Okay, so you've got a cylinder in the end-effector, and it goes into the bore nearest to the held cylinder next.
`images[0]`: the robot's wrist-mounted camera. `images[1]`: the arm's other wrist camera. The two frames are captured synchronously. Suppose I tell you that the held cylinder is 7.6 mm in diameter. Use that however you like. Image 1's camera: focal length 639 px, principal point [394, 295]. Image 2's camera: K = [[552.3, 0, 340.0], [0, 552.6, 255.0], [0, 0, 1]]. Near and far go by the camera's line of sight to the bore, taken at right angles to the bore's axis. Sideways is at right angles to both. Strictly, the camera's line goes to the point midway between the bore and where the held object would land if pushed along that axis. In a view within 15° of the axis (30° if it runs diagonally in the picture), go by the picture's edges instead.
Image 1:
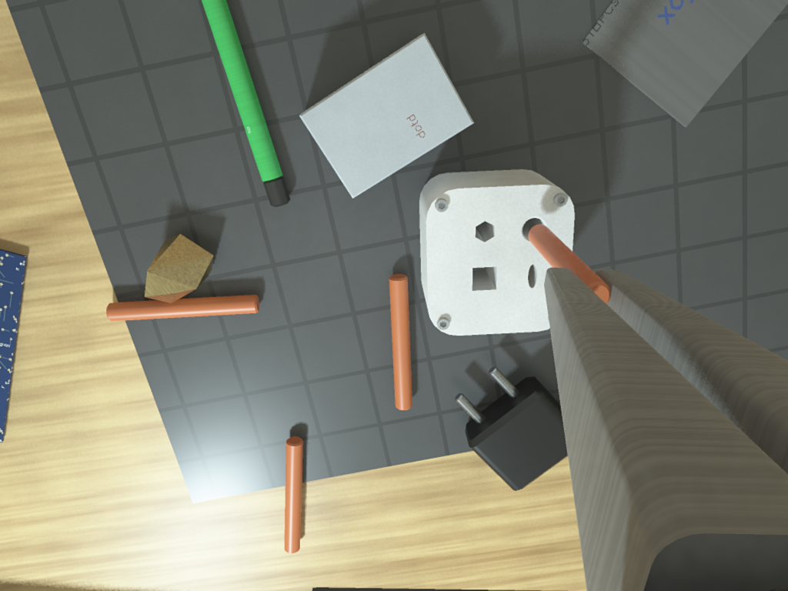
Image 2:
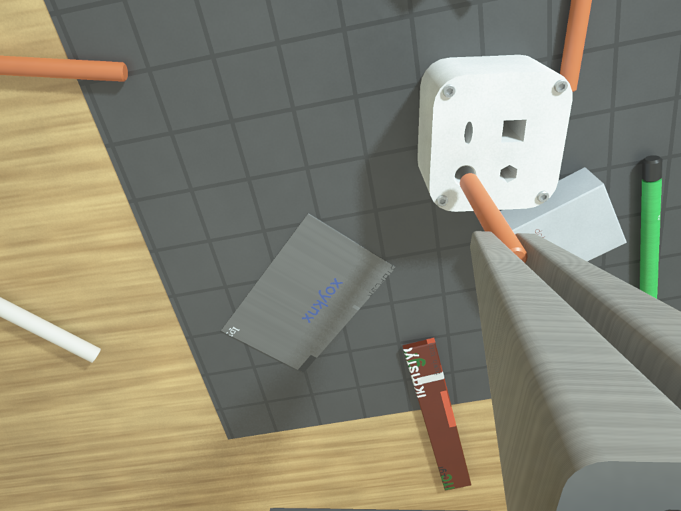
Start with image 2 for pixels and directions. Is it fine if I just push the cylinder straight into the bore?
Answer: Yes. It's lined up and straight, so guide it straight in.

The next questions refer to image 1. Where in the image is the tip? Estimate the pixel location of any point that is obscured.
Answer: [538, 234]

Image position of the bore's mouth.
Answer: [534, 229]

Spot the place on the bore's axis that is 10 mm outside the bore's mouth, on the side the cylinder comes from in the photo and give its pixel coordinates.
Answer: [541, 236]

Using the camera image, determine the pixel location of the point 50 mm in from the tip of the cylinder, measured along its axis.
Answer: [583, 281]

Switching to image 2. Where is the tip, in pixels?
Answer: [468, 181]

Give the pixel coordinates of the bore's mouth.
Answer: [465, 175]

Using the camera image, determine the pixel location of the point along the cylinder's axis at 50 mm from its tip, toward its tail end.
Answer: [504, 241]

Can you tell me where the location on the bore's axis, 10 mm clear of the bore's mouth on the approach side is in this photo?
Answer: [470, 185]

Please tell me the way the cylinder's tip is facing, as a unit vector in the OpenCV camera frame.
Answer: [-0.03, -0.50, 0.87]

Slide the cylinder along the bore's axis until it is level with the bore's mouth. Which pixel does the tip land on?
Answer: [465, 175]

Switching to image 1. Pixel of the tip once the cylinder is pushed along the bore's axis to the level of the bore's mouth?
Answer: [534, 229]

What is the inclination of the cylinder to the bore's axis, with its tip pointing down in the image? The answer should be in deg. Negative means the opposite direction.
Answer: -0.2
